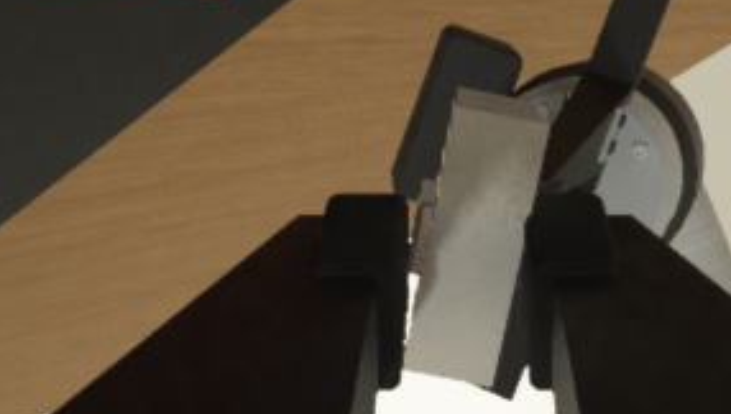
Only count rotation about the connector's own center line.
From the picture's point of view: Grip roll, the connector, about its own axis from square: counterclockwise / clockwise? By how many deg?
clockwise, 11.6 degrees
